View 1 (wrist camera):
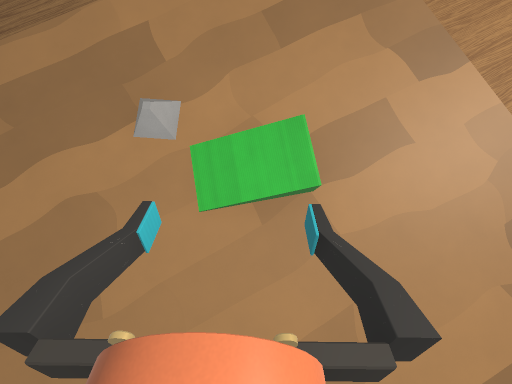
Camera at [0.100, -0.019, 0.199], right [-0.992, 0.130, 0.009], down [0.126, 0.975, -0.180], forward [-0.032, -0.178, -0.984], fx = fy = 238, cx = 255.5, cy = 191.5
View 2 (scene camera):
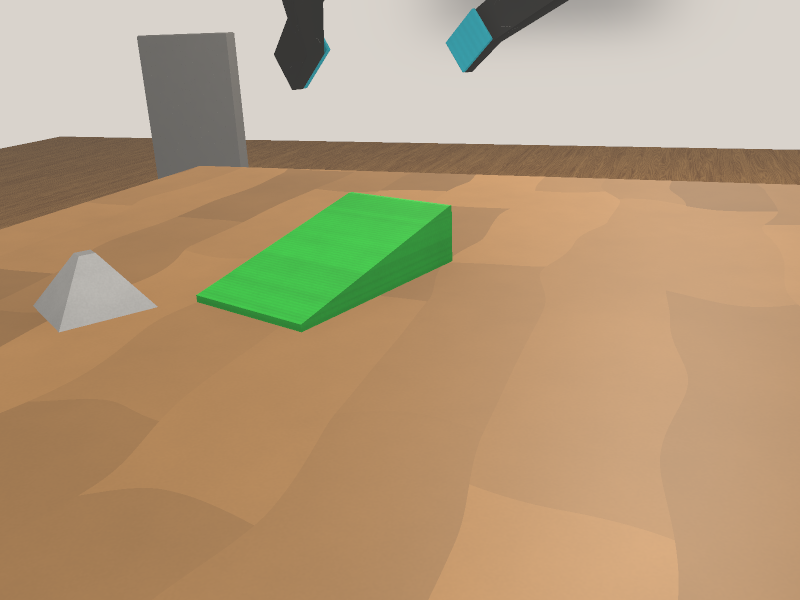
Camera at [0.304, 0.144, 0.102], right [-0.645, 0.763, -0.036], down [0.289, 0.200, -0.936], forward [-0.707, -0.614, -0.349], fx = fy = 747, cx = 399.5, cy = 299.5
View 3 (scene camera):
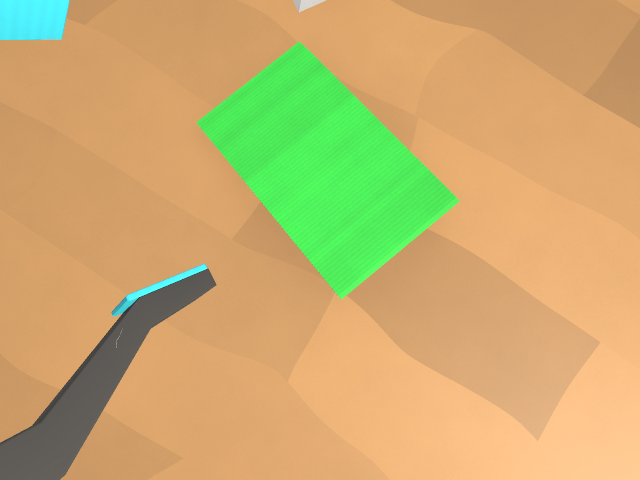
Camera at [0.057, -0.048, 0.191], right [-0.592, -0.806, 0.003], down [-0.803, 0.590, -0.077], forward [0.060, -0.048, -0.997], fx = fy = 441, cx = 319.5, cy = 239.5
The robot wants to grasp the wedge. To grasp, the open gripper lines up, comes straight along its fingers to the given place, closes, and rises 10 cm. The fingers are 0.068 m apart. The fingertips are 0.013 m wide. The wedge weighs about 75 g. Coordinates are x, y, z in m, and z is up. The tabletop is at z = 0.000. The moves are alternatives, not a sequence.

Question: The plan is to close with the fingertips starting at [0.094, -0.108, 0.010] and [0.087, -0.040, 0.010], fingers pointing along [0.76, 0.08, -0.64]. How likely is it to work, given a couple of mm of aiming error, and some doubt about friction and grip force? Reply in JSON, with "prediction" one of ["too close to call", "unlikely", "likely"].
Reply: {"prediction": "likely"}

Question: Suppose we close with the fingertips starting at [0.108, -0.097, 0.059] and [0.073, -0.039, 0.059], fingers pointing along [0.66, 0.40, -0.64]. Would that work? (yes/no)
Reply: no

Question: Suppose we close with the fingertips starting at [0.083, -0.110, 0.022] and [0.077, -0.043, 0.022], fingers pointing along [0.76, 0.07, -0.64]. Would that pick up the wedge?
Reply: Yes

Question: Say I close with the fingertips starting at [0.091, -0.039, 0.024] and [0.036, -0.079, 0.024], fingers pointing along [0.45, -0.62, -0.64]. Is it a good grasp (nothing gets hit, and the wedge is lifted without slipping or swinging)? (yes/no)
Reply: no

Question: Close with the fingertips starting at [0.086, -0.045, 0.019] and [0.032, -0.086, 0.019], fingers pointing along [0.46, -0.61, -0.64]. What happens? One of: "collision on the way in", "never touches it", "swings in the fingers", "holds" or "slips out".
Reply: slips out

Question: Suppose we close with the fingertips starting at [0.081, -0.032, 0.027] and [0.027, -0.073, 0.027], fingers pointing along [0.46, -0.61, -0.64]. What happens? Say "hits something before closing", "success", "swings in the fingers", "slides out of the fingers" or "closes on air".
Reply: slides out of the fingers
